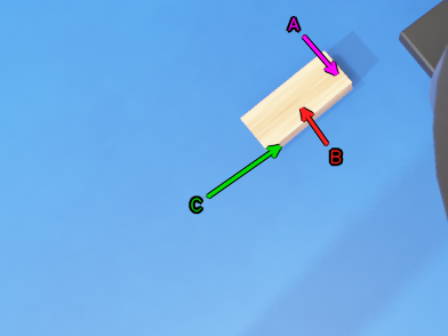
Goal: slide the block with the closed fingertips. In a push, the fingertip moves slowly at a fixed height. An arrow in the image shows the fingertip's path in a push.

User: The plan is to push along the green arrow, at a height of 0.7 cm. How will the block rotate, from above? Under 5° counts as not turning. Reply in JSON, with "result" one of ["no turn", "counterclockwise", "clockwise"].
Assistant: {"result": "counterclockwise"}

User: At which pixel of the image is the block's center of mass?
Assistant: (298, 103)

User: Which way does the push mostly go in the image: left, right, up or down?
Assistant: right
